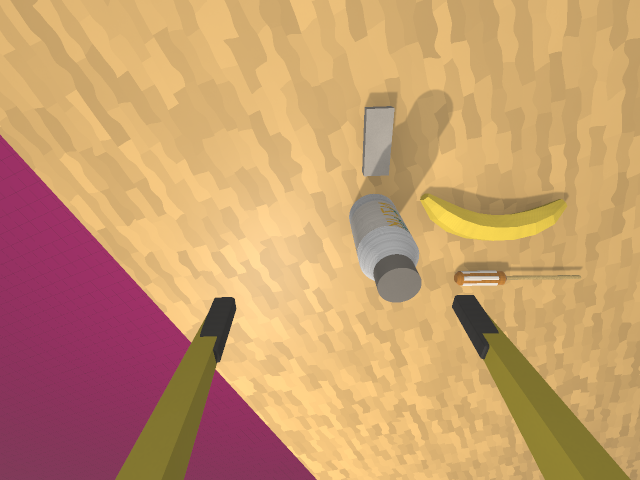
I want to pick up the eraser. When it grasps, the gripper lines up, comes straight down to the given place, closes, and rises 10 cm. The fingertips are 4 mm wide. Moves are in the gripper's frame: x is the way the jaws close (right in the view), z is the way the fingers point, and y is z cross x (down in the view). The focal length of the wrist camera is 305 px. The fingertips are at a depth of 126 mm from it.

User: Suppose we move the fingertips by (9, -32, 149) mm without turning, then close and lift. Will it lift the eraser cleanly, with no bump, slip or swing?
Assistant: Yes

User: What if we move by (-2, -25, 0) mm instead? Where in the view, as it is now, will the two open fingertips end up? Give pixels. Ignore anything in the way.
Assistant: (222, 252) and (463, 250)

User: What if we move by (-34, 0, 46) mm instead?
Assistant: (191, 245) and (357, 244)

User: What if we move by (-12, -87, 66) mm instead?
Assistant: (214, 57) and (412, 58)

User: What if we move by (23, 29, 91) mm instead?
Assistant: (301, 245) and (425, 245)
